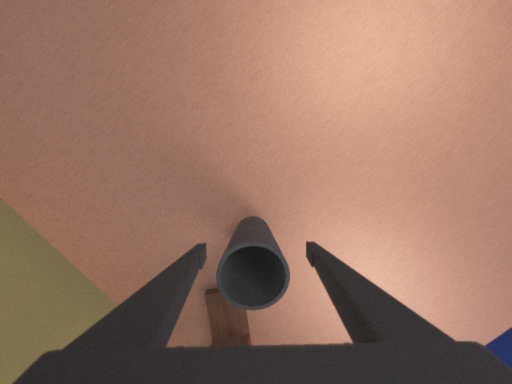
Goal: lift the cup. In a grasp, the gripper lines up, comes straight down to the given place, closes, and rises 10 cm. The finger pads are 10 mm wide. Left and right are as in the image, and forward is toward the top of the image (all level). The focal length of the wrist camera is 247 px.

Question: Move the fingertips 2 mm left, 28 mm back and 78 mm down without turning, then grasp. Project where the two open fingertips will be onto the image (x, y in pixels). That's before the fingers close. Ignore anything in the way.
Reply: (220, 244) and (285, 243)

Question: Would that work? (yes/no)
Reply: yes
